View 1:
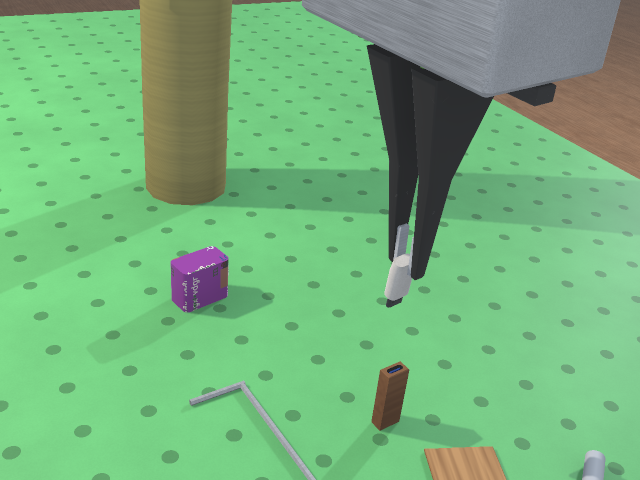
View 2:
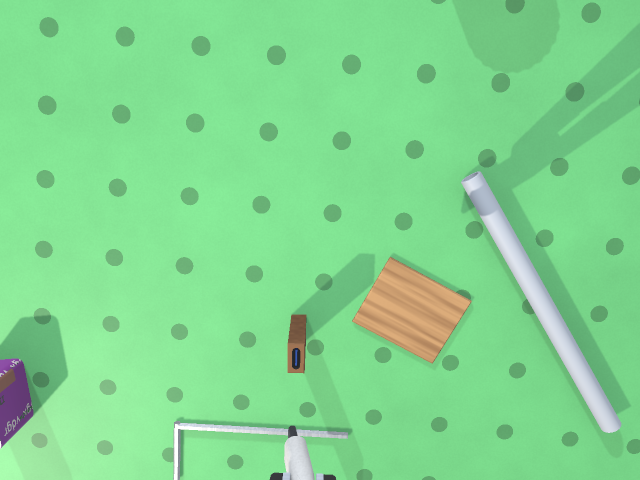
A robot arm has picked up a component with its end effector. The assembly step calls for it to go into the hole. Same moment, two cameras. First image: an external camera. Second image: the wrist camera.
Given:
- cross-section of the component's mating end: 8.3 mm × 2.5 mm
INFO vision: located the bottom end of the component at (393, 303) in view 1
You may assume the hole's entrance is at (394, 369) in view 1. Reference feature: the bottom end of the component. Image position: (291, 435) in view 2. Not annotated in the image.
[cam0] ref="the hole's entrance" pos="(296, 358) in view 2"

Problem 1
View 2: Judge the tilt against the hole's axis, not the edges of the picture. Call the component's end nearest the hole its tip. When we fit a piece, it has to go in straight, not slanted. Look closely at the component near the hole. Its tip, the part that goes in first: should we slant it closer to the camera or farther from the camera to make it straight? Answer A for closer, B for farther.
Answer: B

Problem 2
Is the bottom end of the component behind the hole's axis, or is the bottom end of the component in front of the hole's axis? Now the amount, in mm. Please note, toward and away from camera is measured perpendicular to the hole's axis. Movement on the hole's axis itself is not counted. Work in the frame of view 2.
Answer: behind, 8.3 mm

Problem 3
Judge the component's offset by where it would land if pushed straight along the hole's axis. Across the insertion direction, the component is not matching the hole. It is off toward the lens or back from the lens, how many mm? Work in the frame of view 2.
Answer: Back from the lens, 8.3 mm.

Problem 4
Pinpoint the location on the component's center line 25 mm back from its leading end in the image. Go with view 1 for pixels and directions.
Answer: (403, 264)

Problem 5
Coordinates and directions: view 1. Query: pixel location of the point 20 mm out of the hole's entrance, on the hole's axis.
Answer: (400, 336)

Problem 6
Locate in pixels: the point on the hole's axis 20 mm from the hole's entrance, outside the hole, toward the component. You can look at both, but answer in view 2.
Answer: (294, 381)

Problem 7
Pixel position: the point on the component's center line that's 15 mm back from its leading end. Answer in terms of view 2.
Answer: (298, 468)

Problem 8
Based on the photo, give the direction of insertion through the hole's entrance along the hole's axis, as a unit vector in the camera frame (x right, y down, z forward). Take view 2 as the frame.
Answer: [0.01, -0.19, 0.98]

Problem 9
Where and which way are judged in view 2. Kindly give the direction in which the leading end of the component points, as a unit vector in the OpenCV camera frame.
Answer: [-0.17, -0.30, 0.94]

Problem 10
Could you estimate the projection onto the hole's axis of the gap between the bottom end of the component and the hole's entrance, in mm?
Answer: 42.0 mm

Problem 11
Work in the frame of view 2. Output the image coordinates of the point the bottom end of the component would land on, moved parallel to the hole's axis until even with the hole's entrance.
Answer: (296, 378)

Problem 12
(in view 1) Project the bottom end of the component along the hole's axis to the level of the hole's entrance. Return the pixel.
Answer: (381, 375)
